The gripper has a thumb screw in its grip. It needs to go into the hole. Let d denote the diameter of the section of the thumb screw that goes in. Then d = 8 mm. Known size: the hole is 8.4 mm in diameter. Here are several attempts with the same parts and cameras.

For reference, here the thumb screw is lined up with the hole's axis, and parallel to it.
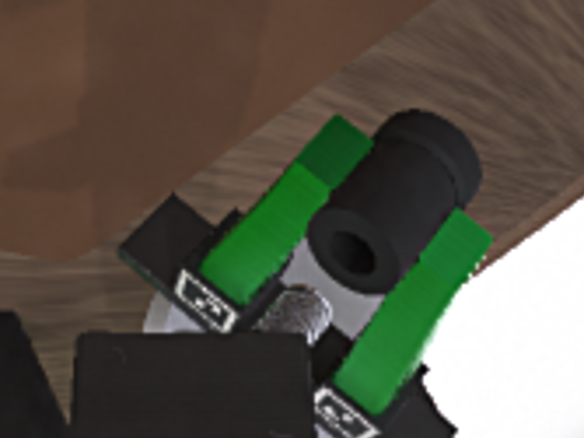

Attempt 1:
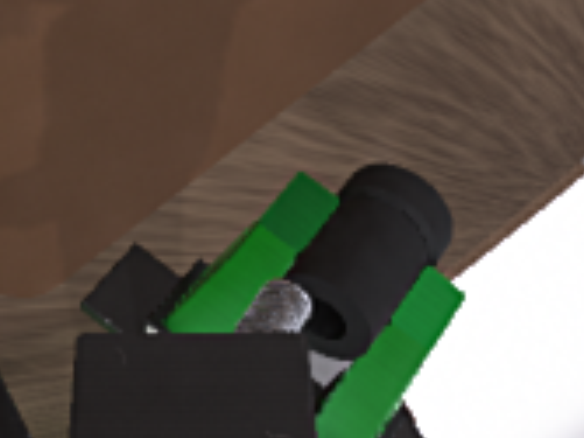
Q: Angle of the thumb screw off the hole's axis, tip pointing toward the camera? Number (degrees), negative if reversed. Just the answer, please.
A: -3
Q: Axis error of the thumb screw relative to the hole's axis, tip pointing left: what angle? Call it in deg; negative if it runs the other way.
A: 4
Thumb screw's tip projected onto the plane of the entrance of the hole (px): (289, 296)

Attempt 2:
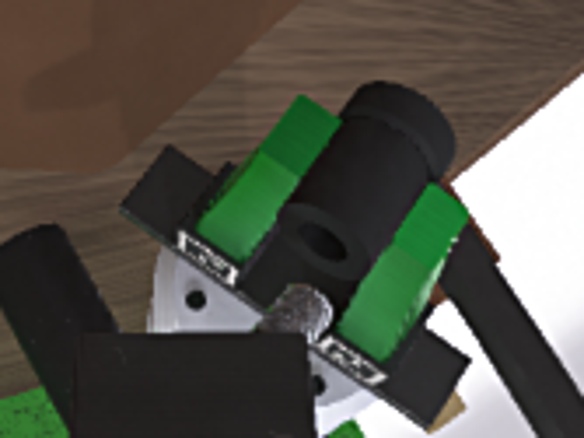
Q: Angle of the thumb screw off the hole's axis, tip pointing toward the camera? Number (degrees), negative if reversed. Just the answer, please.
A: -9
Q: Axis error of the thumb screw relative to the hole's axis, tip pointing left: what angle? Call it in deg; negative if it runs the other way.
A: -5
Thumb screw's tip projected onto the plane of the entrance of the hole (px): (344, 253)

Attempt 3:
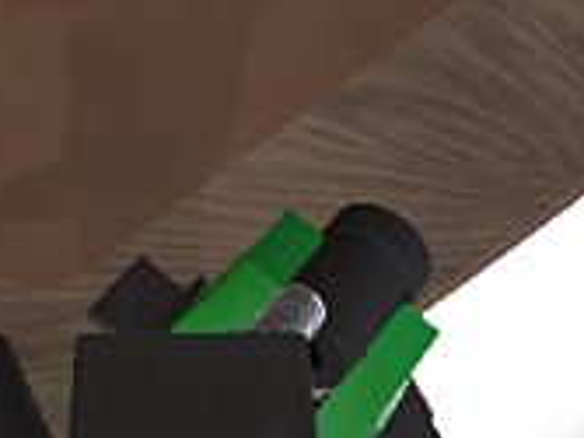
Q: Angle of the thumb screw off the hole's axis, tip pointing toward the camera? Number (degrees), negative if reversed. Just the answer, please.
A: -2
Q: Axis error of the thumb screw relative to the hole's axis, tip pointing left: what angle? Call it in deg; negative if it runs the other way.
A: 2
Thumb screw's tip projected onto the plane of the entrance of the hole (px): (305, 299)

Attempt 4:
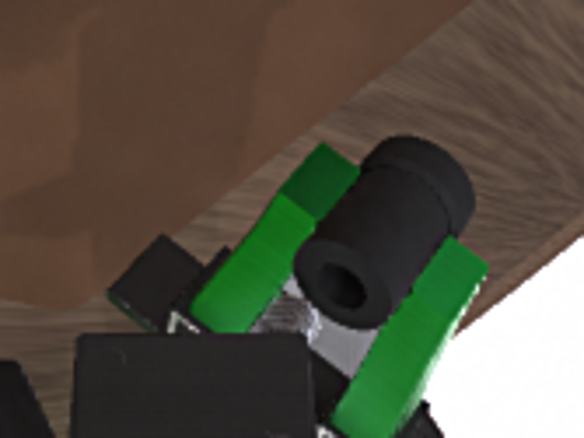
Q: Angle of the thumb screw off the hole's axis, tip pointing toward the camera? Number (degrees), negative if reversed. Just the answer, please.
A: -6
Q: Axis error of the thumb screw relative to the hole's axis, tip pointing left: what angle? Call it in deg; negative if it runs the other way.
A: 1
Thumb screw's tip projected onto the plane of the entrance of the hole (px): (312, 297)
